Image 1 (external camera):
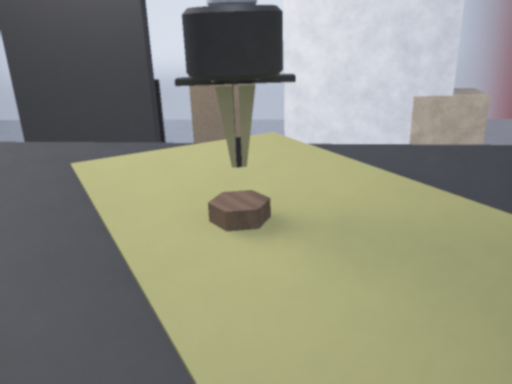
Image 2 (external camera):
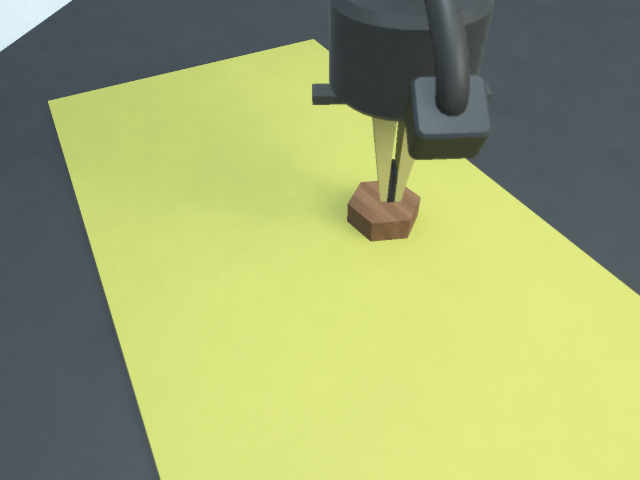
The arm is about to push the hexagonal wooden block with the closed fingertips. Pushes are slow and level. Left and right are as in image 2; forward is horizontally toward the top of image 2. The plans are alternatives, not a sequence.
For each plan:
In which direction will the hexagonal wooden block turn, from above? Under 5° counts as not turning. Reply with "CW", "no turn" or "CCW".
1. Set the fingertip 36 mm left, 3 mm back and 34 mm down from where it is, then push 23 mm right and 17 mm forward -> no turn
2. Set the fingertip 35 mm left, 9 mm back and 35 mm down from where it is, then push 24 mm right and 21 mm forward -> no turn
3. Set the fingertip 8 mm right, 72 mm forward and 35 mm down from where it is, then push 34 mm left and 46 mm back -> CCW
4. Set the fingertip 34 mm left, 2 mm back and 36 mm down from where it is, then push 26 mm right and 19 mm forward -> no turn
